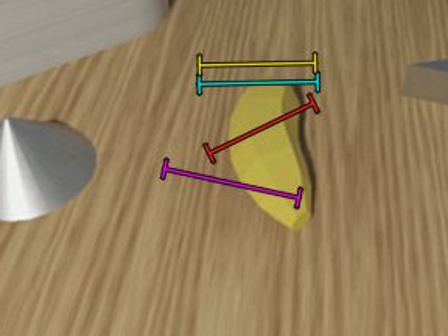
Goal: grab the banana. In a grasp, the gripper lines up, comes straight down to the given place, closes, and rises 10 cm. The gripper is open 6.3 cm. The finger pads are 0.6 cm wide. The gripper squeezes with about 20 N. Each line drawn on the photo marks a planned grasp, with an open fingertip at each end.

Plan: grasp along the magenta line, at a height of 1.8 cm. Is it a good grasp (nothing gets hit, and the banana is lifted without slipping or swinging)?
No.
